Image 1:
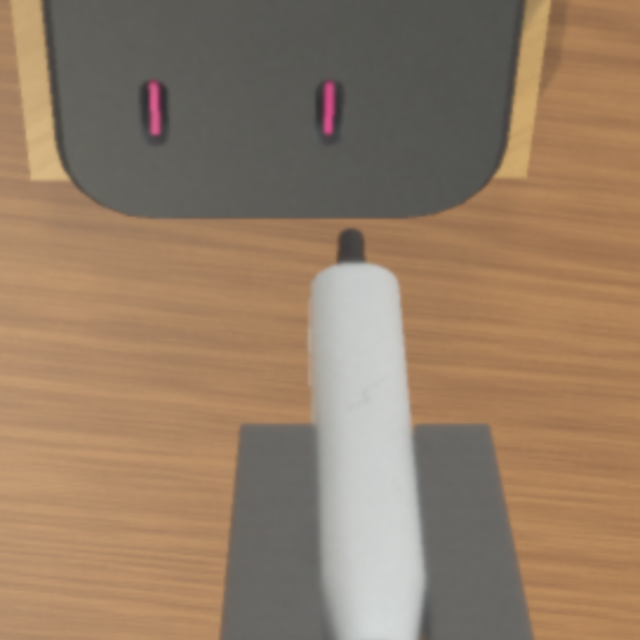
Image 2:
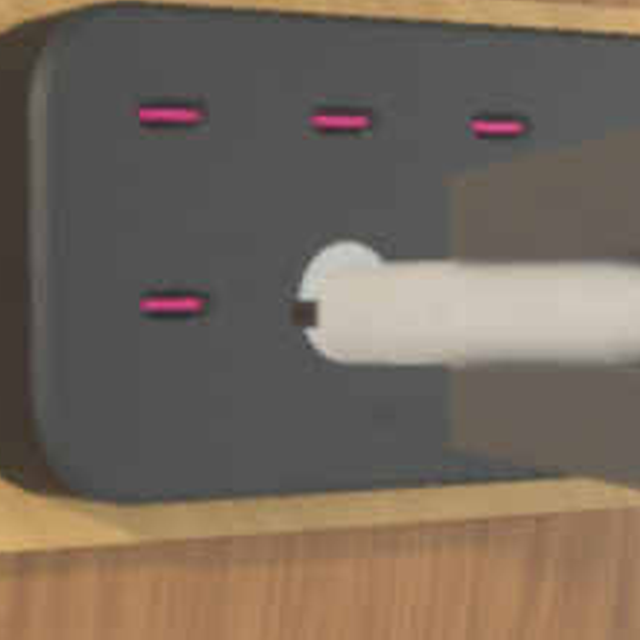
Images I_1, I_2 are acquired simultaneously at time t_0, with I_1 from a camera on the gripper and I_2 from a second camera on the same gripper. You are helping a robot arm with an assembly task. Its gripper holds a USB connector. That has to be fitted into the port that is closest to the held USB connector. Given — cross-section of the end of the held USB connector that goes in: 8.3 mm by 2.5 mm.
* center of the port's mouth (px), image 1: (329, 113)
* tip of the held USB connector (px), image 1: (349, 257)
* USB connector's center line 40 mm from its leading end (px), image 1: (371, 609)
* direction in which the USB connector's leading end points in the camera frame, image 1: [0.00, -0.70, 0.71]
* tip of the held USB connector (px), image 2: (327, 314)
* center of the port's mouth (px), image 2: (176, 304)
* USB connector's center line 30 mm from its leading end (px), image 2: (568, 311)
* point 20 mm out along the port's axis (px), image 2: (304, 301)
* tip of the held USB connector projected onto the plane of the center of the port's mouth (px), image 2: (176, 315)
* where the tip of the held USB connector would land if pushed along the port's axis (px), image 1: (339, 112)
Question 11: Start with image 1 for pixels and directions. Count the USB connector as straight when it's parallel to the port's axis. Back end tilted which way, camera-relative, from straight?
Away from the camera.
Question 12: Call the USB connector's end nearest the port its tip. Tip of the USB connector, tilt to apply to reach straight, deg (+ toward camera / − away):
-2°
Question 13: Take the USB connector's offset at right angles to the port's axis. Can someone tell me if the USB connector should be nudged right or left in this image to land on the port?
It should be nudged left.
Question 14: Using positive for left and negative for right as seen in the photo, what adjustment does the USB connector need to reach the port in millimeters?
+1.1 mm
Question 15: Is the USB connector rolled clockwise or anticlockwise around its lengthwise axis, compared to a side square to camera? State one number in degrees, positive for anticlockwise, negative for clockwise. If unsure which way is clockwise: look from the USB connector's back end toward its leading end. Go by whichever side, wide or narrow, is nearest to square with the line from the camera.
-5
